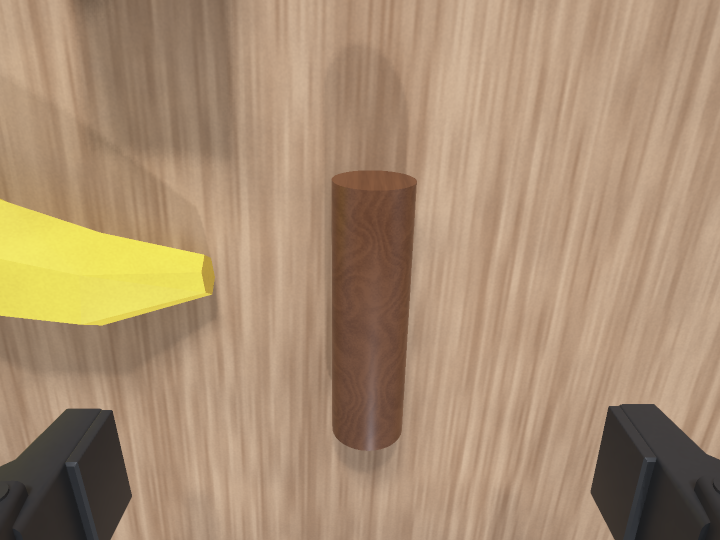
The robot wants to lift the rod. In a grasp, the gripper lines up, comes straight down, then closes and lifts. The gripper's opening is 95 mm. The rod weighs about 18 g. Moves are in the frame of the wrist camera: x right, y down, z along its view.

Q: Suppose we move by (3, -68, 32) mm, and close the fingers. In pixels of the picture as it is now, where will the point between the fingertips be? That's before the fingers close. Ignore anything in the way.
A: (374, 148)

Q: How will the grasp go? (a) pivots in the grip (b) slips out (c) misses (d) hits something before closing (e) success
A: e
